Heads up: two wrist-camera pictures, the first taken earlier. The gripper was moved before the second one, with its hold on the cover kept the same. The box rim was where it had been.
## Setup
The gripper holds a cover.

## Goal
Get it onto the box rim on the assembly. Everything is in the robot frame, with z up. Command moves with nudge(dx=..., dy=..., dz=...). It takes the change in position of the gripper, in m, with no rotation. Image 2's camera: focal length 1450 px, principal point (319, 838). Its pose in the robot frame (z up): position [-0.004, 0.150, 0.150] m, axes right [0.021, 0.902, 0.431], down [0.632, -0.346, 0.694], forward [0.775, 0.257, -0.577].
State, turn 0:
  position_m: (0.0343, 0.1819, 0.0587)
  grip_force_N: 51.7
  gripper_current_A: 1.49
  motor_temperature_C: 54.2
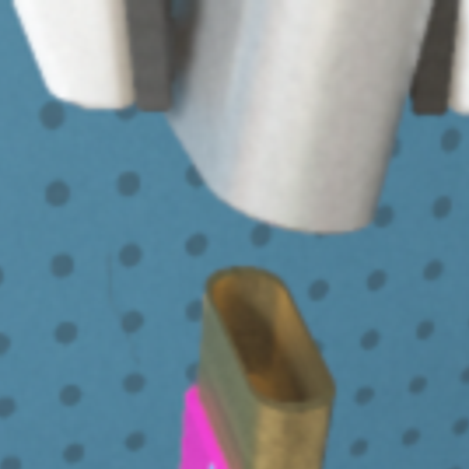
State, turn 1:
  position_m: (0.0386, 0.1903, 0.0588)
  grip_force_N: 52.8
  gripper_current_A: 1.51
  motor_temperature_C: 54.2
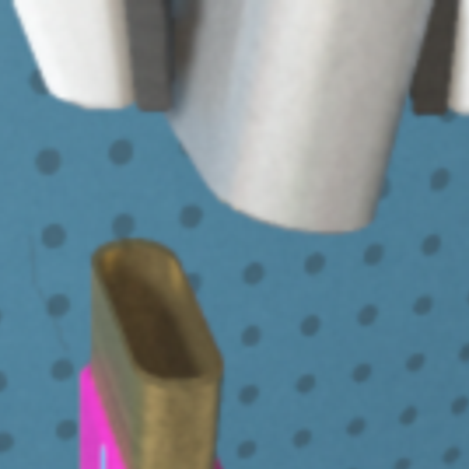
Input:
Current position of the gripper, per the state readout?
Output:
(0.0386, 0.1903, 0.0588)
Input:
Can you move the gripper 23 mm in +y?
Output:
nudge(dx=0.0000, dy=0.0230, dz=0.0000)
